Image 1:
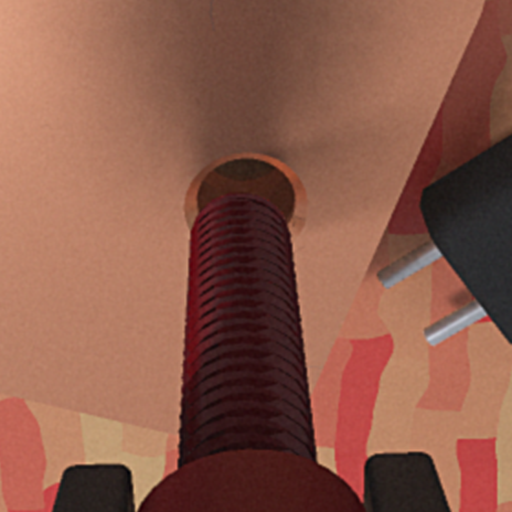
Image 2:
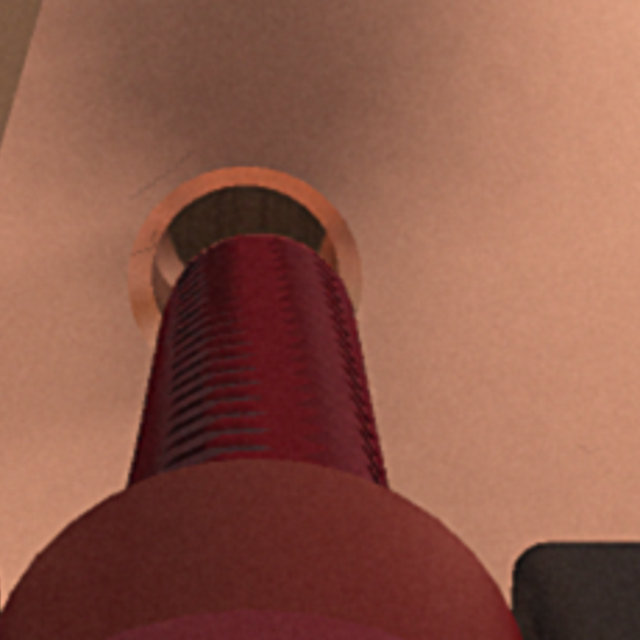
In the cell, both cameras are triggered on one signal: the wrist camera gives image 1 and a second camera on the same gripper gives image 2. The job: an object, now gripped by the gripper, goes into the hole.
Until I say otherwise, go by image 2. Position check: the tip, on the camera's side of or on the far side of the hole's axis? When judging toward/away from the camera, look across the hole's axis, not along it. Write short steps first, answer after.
Image 2: tip at (258, 323), hole at (245, 283)
Image 1: tip at (240, 234), hole at (246, 208)
Let g be the gap along the axis, d the offset away from image 2's camera, and s the offset to the right in image 2
s ≈ 1.2 mm
In image 2 it looks 3.2 mm out along the axis: 0.27 g + 0.96 d - 0.02 s = 3.2
In image 1 it looks 4.0 mm out along the axis: 0.5 g - 0.87 d - 0.03 s = 4.0
Solving: g = 9.3 mm, d = 0.7 mm
=> Far side
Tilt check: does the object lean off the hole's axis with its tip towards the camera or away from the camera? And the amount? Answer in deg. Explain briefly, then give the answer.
If it were straight, the object would be seen about 17° from end-on
It's seen about 17° from end-on
Its tail end leans 17 - 17 = 0°
=> 0°
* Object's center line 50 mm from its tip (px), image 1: (248, 467)
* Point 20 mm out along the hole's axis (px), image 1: (249, 276)
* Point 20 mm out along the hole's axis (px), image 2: (243, 354)
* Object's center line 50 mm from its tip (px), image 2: (256, 605)
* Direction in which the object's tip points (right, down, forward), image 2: [0.00, -0.35, 0.94]
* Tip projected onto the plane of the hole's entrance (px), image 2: (258, 292)
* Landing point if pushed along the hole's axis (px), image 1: (239, 204)
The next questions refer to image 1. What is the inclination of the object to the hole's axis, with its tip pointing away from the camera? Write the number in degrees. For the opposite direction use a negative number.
0
